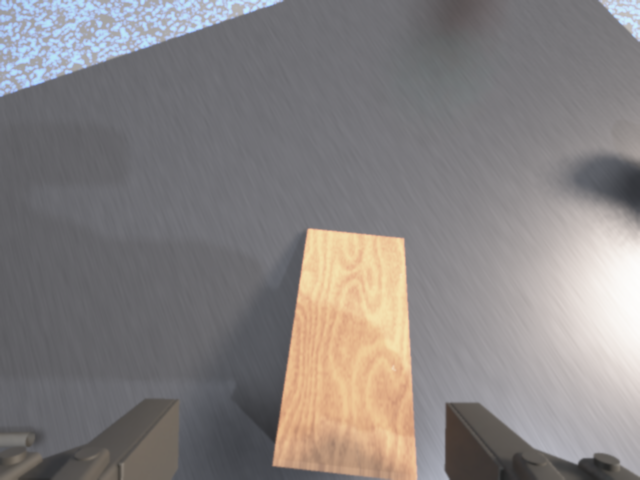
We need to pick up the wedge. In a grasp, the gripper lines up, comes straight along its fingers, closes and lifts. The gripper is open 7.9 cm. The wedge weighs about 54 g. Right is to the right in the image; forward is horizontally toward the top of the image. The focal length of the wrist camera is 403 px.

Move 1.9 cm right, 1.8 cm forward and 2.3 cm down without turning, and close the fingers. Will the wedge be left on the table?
No

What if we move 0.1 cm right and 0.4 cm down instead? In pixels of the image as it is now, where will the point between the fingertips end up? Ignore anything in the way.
(315, 433)

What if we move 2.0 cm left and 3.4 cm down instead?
(258, 425)

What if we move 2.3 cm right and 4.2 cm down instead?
(370, 424)

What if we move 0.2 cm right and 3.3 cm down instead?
(318, 425)

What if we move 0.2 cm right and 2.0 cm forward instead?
(317, 365)

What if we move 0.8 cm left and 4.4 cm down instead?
(293, 423)
